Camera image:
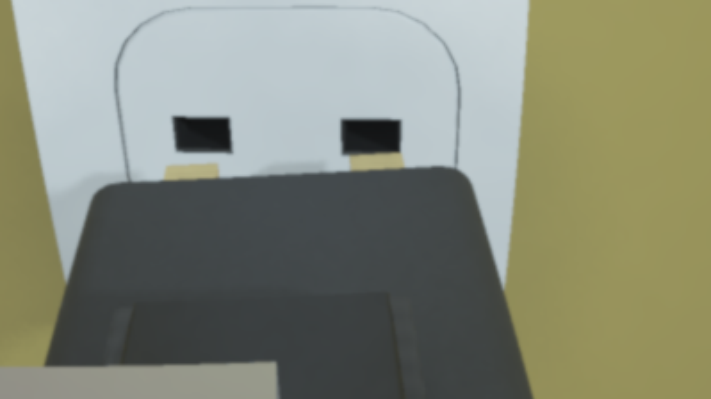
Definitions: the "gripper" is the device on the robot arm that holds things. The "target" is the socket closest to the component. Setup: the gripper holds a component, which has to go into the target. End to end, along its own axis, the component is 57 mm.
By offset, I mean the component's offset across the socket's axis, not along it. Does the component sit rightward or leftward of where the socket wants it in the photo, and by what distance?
Rightward, 1 mm

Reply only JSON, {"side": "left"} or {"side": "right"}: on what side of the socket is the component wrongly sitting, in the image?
{"side": "right"}

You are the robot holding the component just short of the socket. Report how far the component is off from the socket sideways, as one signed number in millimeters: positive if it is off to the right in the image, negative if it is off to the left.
+1 mm

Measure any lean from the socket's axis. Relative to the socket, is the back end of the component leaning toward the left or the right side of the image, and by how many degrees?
Toward the right side, 7 degrees

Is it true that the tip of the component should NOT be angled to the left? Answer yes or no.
yes
